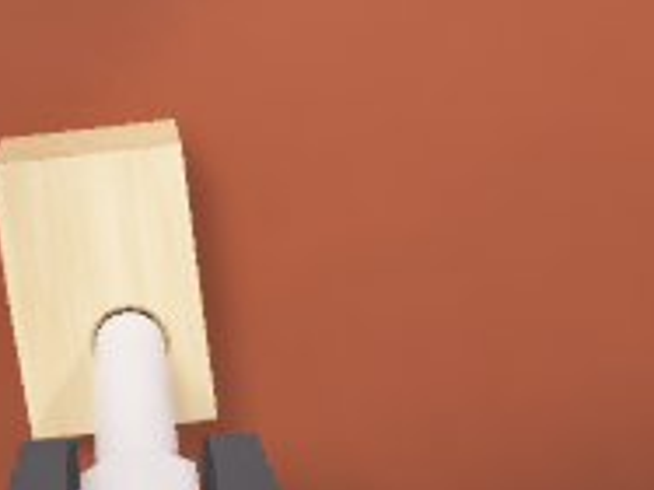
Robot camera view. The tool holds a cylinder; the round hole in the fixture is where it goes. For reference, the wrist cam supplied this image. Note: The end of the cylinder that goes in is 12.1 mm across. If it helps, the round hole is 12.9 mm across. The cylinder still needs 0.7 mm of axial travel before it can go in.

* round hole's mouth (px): (130, 342)
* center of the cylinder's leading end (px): (129, 342)
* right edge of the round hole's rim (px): (165, 341)
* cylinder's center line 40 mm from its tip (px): (138, 459)
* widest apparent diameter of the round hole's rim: 71 px
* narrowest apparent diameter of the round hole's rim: 64 px
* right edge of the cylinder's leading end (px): (163, 341)
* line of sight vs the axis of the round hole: 21°
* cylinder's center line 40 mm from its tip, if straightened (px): (133, 437)
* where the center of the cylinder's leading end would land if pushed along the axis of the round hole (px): (129, 341)

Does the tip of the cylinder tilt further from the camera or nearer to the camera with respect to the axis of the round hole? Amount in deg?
nearer, 5°

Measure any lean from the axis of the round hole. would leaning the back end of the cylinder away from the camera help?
no
